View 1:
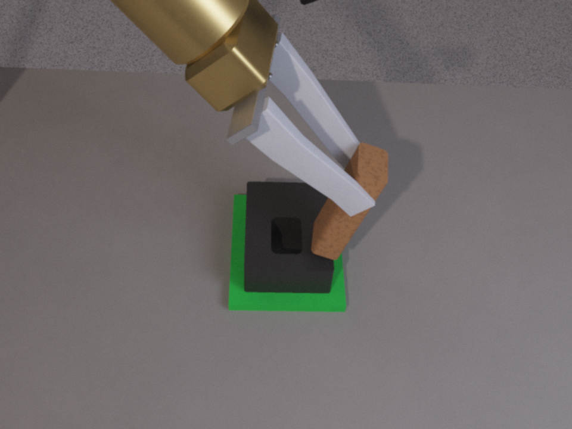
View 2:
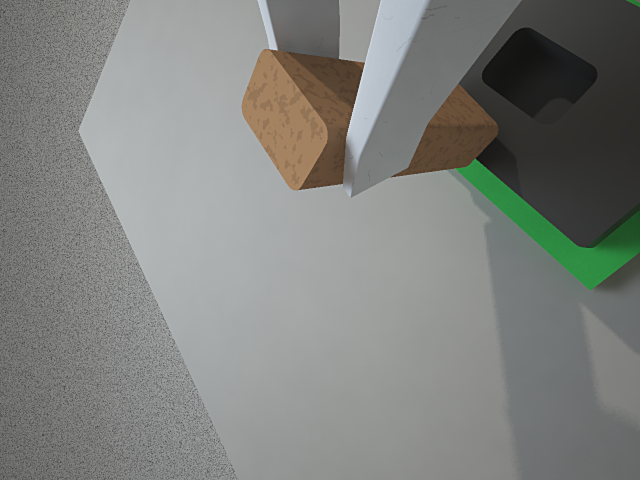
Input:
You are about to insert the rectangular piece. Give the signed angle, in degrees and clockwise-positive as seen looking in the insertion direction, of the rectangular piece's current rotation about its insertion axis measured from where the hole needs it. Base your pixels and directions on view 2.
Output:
+7.2°

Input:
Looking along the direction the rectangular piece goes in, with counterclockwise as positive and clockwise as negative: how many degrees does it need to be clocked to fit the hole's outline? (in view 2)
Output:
7.2°

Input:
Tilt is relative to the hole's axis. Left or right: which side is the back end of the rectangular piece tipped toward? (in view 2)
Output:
Left

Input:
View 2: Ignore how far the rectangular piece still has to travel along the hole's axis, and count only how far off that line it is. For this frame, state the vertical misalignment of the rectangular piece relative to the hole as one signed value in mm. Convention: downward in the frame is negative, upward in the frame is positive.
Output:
-13.7 mm

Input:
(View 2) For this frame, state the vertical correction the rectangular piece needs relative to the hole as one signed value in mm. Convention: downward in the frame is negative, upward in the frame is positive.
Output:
+13.7 mm

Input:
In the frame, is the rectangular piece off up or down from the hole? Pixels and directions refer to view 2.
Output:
down

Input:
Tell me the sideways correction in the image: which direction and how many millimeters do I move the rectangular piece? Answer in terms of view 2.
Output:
Right, 28.3 mm

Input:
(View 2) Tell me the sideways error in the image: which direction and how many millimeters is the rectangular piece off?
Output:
Left, 28.3 mm

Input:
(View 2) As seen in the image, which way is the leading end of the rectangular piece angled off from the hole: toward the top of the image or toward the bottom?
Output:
top
